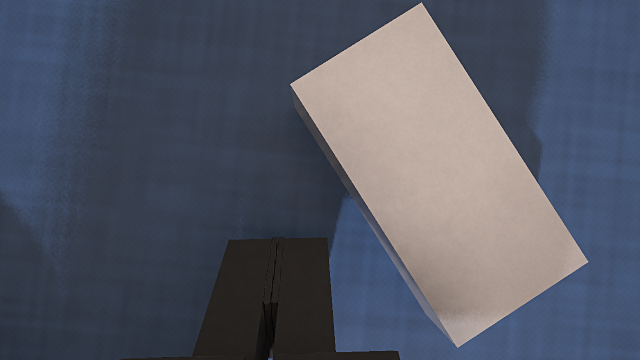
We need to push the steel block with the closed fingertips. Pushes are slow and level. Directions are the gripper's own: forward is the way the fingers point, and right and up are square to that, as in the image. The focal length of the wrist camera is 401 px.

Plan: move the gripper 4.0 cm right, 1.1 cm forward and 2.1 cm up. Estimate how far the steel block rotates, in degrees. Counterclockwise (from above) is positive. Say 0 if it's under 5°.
0

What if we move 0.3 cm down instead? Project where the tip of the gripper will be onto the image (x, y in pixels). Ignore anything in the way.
[280, 271]
